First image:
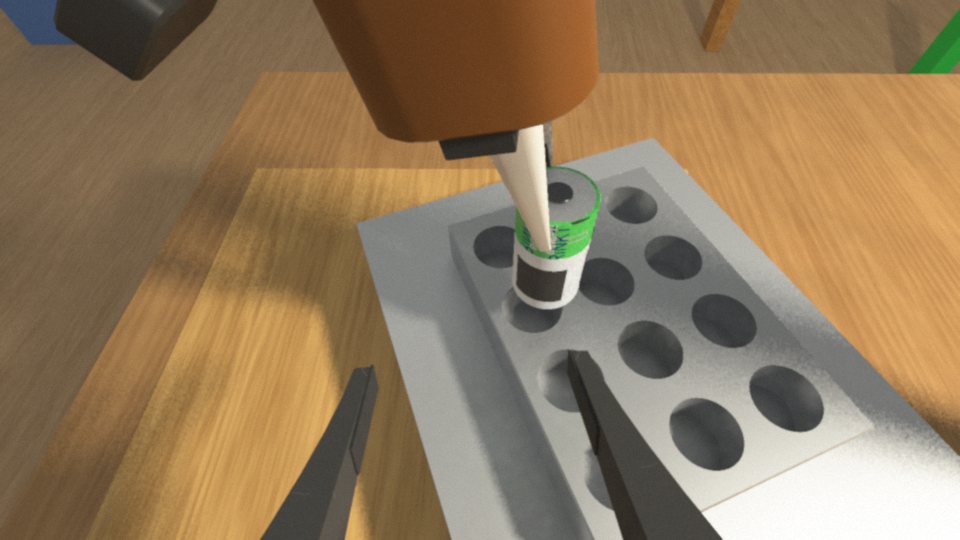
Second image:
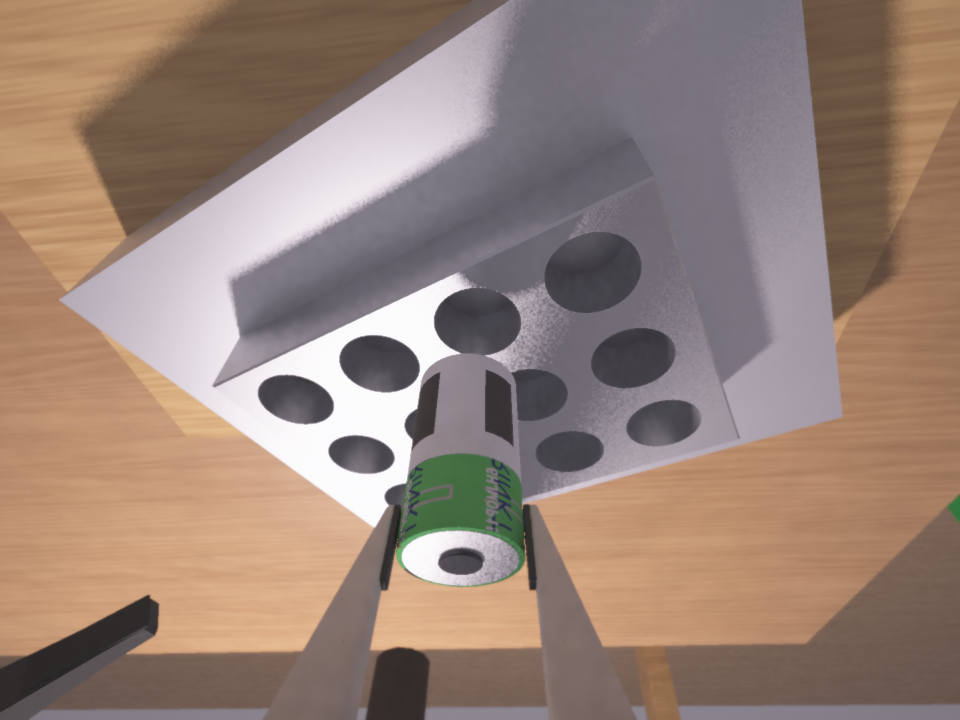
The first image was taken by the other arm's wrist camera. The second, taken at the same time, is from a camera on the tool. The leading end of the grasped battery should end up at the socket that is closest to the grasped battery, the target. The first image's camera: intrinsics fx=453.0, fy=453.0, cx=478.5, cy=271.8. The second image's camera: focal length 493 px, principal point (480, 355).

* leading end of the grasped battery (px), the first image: (545, 281)
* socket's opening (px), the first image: (532, 306)
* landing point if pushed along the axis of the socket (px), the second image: (470, 333)
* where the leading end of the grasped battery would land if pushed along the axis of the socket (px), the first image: (540, 311)
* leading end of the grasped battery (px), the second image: (468, 387)
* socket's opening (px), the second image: (477, 324)
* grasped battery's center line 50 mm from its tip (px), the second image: (462, 520)
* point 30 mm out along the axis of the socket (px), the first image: (536, 275)

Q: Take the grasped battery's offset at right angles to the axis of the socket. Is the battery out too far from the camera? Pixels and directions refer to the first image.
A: No

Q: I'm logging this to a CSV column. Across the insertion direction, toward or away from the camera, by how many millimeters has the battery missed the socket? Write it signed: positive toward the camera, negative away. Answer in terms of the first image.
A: 2.3
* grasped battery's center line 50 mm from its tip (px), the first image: (555, 213)
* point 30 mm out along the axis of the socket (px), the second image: (475, 379)
